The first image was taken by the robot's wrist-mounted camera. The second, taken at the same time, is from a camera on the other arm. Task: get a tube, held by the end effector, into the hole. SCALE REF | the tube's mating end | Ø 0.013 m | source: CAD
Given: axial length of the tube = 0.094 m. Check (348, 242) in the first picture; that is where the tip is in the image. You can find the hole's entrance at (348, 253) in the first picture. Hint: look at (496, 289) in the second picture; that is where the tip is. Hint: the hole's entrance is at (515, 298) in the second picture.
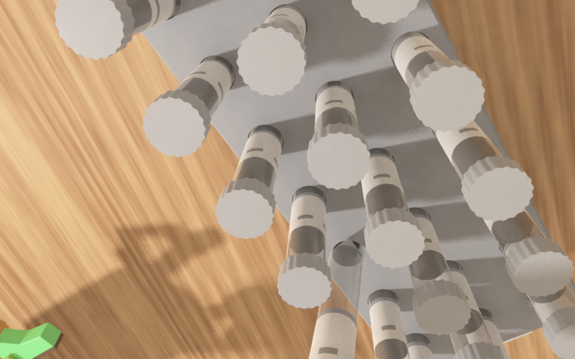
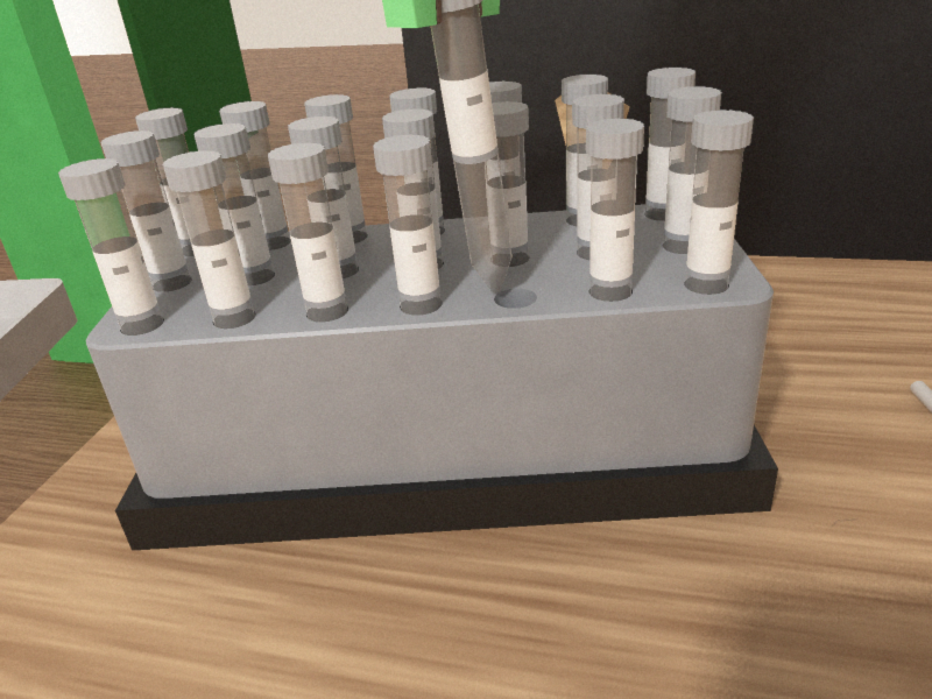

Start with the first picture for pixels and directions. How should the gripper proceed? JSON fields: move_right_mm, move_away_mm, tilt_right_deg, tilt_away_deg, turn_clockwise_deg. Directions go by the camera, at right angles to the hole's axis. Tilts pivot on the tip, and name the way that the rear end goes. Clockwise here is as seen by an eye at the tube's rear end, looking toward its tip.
{"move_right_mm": -0.5, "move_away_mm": 7.0, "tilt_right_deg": 7, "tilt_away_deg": 1, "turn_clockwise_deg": 0}
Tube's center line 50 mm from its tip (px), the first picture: (335, 331)
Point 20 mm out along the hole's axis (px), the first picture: (350, 284)
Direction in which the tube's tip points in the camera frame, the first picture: [0.20, -0.45, 0.87]
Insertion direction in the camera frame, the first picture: [0.07, -0.46, 0.89]
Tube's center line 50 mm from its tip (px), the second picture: (473, 143)
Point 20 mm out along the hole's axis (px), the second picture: (512, 240)
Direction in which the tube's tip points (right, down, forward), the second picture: [0.15, 0.79, 0.60]
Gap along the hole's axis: 2 mm
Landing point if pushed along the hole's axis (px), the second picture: (496, 294)
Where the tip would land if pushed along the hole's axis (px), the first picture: (348, 239)
